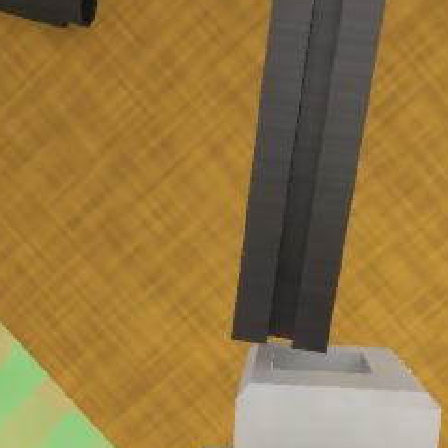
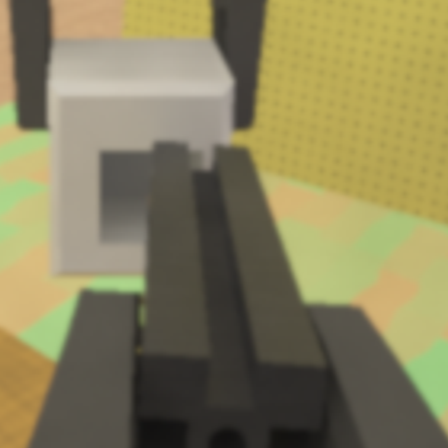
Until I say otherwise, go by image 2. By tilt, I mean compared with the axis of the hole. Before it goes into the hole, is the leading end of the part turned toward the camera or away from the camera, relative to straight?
away

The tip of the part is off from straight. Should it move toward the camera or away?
toward

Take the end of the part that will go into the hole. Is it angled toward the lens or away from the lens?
Away from the lens

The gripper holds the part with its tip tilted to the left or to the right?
The tip is tilted to the right.

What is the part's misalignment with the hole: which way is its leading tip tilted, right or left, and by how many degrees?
Right, 3 degrees

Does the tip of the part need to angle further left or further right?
Further left

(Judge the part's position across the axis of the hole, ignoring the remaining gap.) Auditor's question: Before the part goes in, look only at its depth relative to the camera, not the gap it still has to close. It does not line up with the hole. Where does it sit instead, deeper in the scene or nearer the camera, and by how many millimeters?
Nearer the camera, 2.0 mm

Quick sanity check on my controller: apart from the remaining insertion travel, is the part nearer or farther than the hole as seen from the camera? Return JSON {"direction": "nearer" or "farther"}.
{"direction": "nearer"}

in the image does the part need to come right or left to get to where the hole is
left
